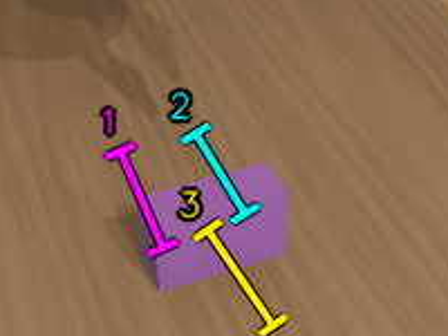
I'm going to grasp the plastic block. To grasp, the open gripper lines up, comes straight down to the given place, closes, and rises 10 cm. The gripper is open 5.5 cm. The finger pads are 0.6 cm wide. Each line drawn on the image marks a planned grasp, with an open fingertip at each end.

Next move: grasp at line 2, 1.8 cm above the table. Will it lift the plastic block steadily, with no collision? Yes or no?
No
